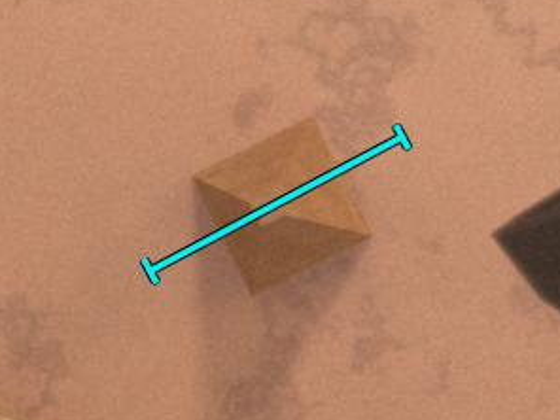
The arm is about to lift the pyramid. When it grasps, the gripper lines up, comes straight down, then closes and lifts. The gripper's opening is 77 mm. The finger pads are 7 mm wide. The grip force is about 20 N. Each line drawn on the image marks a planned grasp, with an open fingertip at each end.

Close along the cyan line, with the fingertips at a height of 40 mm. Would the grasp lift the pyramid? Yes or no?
Yes
